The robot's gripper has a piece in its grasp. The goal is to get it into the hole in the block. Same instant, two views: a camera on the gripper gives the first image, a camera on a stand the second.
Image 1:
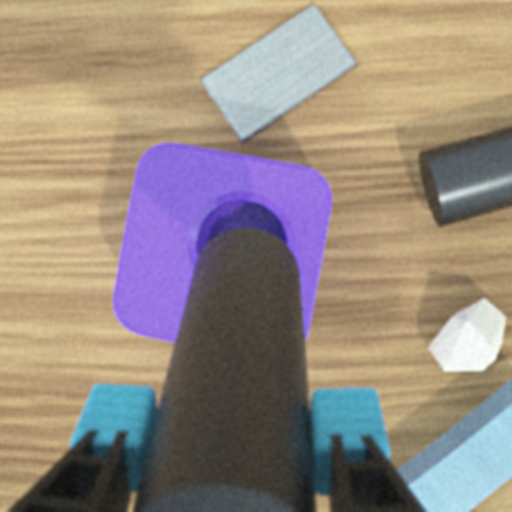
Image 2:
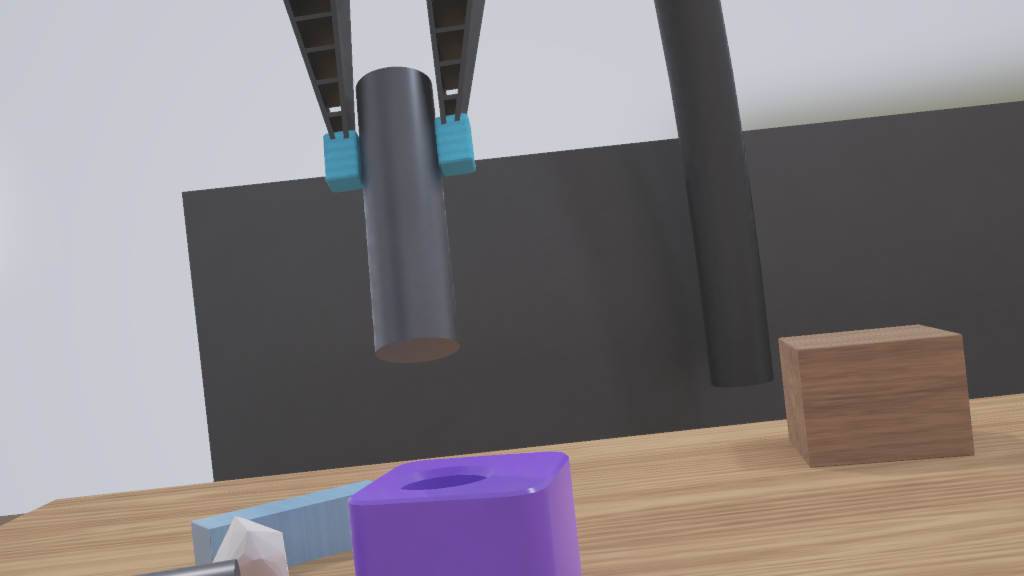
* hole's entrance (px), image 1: (241, 245)
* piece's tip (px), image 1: (246, 278)
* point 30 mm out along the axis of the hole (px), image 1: (230, 250)
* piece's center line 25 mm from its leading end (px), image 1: (241, 335)
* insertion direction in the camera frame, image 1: [0.04, 0.17, 0.98]
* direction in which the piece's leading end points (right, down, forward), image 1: [0.01, -0.18, 0.98]
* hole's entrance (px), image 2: (443, 477)
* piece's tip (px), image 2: (417, 350)
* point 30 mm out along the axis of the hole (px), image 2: (430, 361)
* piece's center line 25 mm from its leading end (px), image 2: (409, 262)
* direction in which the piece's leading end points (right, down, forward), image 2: [0.12, 0.93, -0.34]
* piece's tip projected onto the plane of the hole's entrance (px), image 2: (431, 474)
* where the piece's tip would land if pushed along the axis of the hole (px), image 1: (256, 268)
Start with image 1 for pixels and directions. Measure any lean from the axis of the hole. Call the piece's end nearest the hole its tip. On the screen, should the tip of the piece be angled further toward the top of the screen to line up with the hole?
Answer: No
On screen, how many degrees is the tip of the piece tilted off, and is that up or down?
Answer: 20°, up
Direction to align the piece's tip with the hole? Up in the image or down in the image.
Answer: up
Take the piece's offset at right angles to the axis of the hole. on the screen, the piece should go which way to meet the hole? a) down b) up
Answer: b
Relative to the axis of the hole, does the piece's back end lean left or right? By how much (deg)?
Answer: 2° right
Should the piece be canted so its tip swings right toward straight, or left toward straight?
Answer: Right
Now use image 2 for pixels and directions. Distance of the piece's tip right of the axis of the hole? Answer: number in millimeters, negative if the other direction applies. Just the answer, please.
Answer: -2.9
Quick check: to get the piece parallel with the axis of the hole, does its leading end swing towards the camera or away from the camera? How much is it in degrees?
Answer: 20° away
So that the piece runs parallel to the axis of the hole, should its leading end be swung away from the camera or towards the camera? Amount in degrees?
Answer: 20° away
